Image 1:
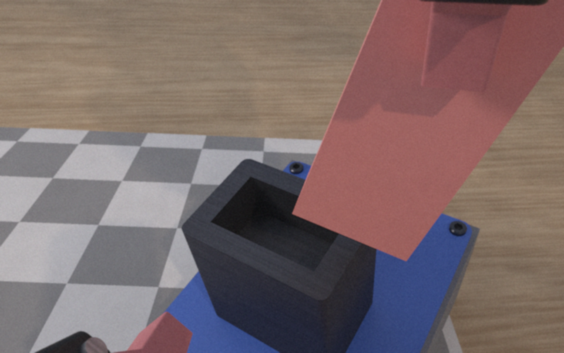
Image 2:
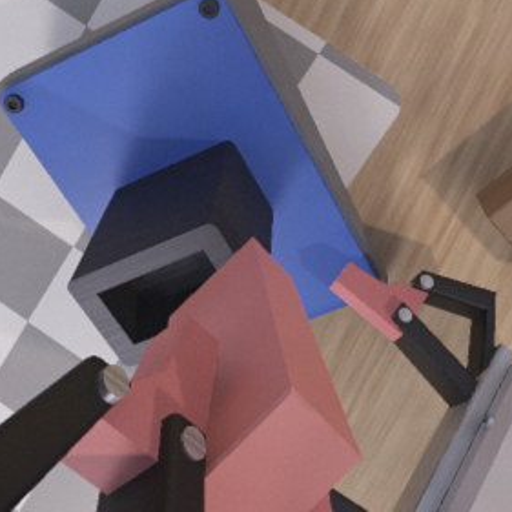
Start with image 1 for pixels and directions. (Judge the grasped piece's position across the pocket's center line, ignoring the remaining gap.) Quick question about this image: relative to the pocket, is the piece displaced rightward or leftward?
It's displaced rightward.

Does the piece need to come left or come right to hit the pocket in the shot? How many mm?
Left, 20.3 mm

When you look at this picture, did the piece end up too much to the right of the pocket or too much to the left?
right

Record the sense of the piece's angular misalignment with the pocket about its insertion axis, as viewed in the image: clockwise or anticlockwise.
anticlockwise

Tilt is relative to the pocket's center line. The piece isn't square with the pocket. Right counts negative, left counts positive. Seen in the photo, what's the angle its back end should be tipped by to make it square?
21°

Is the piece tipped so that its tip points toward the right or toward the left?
Its tip points toward the left.

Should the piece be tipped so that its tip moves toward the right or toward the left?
Its tip should move toward the right.

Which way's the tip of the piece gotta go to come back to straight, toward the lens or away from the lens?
Away

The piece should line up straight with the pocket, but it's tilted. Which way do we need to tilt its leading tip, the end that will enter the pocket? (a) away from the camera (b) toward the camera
a

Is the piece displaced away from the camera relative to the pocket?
No

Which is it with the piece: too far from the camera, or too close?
Too close to the camera, 11.6 mm.
